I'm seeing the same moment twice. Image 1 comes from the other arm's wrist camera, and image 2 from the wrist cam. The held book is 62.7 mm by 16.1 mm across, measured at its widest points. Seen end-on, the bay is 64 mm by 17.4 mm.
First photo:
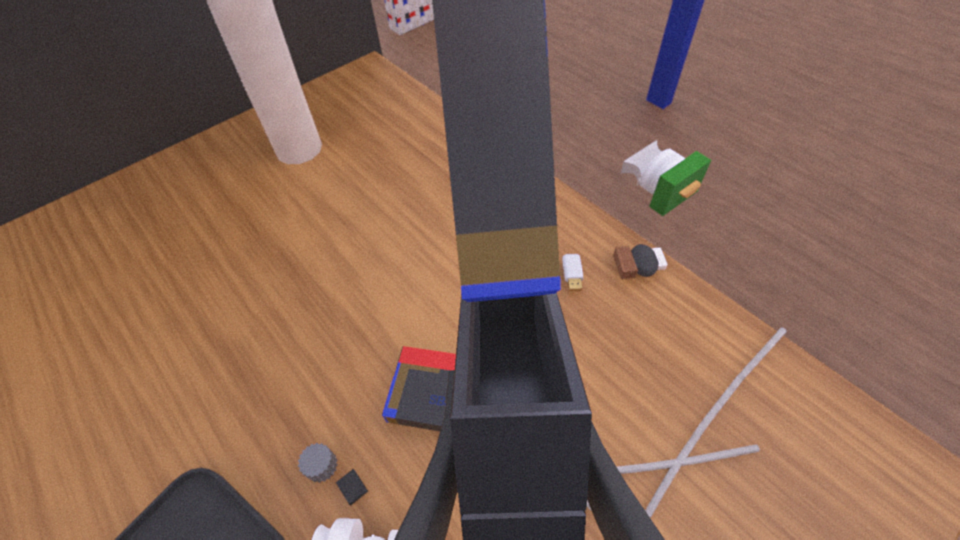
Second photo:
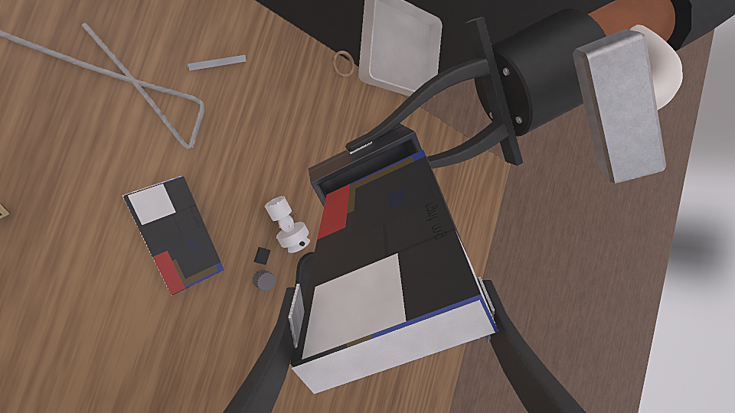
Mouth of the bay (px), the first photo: (510, 311)
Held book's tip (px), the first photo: (498, 261)
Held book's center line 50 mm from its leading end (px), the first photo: (478, 20)
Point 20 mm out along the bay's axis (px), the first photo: (507, 233)
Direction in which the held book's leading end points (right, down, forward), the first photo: [0.09, 0.97, 0.22]
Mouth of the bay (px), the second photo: (370, 174)
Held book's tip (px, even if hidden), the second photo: (379, 183)
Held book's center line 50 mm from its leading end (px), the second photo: (382, 226)
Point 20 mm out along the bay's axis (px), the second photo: (377, 184)
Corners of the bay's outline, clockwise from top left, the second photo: (318, 185), (411, 139), (421, 164), (331, 208)
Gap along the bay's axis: 14.0 mm
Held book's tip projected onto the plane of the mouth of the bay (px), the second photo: (374, 176)
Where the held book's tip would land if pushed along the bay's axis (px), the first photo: (500, 315)
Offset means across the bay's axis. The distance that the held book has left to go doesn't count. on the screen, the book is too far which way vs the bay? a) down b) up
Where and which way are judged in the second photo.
a
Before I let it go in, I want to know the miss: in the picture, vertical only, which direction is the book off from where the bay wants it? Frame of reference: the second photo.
Down
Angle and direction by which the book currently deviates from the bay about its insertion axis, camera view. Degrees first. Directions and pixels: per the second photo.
3° counterclockwise
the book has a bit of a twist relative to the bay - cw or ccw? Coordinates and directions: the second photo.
ccw
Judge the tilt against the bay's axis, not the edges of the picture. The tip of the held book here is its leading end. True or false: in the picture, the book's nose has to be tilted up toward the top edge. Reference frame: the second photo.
False
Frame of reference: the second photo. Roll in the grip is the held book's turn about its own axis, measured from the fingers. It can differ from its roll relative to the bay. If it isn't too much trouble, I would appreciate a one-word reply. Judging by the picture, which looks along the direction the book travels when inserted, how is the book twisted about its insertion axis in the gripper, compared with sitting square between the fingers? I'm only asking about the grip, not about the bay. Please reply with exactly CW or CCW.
CCW
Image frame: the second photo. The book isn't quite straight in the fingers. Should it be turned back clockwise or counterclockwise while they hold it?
It should be turned back clockwise, 24 degrees.
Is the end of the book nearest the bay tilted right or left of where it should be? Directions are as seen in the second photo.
right
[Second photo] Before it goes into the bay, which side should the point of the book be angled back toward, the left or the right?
It should be angled back toward the left.
